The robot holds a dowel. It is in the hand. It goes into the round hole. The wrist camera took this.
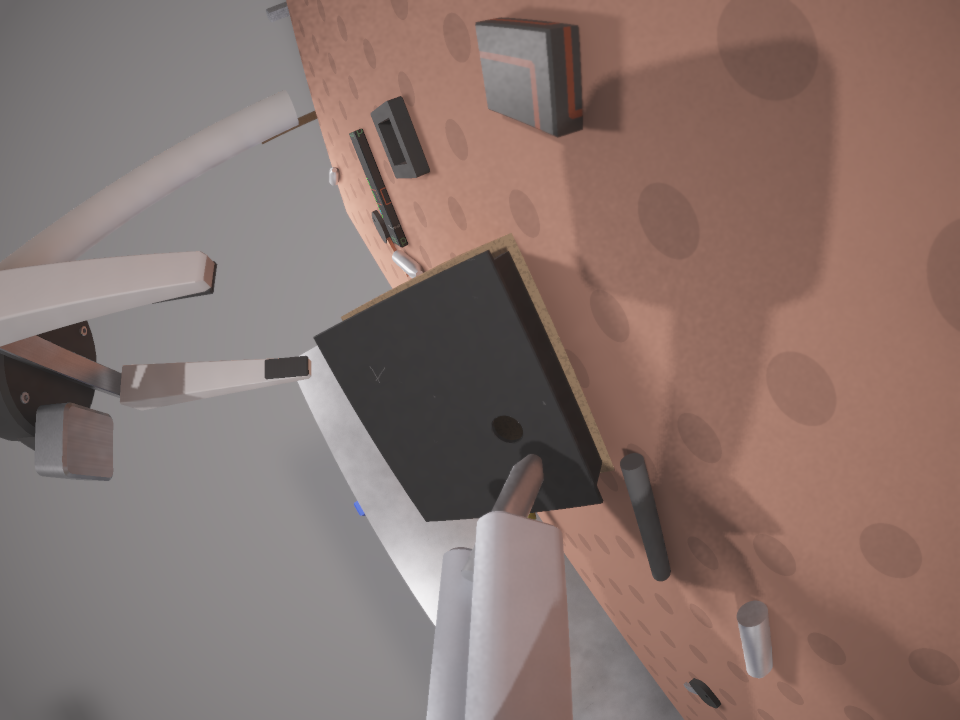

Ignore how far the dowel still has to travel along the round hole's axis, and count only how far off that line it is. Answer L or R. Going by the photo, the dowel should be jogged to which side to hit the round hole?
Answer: L
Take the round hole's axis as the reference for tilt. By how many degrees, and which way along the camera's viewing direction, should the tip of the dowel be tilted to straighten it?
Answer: 13° away from the camera
